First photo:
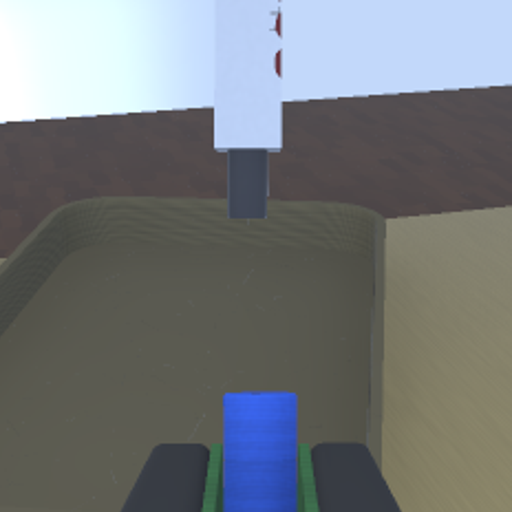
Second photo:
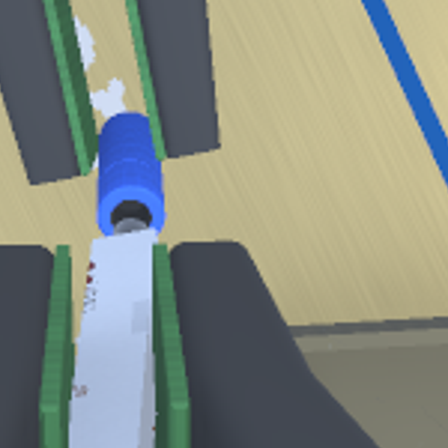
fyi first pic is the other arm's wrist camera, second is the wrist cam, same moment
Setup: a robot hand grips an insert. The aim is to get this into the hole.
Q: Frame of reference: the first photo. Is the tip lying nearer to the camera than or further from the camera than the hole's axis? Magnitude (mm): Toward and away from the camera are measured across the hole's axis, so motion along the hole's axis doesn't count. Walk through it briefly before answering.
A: The first photo: tip at [247, 218], hole at [260, 392]
The second photo: tip at [131, 236], hole at [131, 218]
Let g be the gap along the axis, d the offset away from the first photo's camera, and s the offset to the right in the first photo
s ≈ -1.4 mm
In the first photo it looks 18.8 mm out along the axis: 1.0 g + 0.02 d = 18.8
In the second photo it looks 2.0 mm out along the axis: 0.47 g + 0.87 d + 0.16 s = 2.0
Solving: g = 19.0 mm, d = -7.7 mm
Answer: nearer, 7.7 mm
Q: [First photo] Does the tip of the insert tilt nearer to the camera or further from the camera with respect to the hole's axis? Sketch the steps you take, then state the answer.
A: Tip at [247, 218]
10 mm back along its center line: [248, 117]
If it were straight, that would be at [246, 120]
The difference has a component of 4.1 px nearer to the camera
At about 2.6 px/mm, that's 4.1 / 2.6 = 1.6 mm
Its back end leans asin(1.6 / 10) = 9° that way, so its tip points further from the camera
Answer: further
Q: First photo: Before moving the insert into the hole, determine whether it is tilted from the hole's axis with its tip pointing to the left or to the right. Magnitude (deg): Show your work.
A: Tip at [247, 218]
10 mm back along its center line: [248, 117]
If it were straight, that would be at [246, 120]
The difference has a component of 1.4 px to the right
At about 9.42 px/mm, that's 1.4 / 9.42 = 0.1 mm
Its back end leans asin(0.1 / 10) = 1° that way, so its tip points to the left
Answer: left, 1 degree
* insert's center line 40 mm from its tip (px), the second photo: [114, 399]
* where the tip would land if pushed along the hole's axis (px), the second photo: [129, 163]
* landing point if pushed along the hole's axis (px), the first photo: [248, 394]
